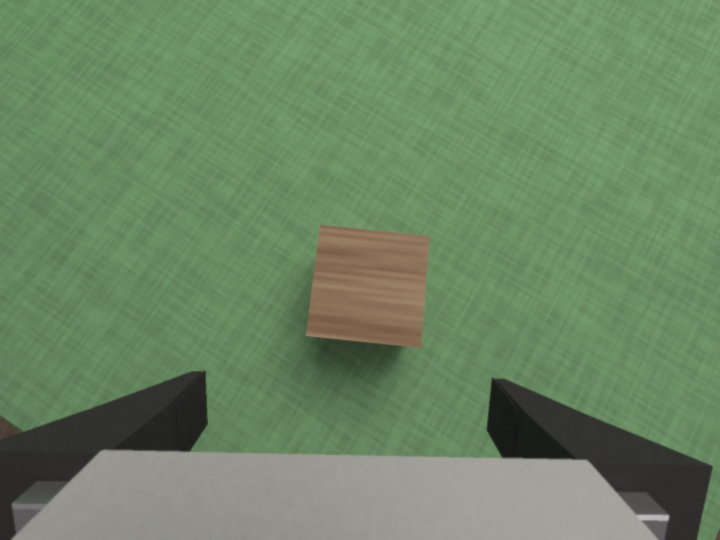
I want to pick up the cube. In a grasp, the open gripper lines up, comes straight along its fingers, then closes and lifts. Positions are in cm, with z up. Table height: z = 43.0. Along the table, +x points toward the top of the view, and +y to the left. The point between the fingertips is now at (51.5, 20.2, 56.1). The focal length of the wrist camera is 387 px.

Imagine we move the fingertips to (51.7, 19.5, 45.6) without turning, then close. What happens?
The fingers miss it, and close on air.
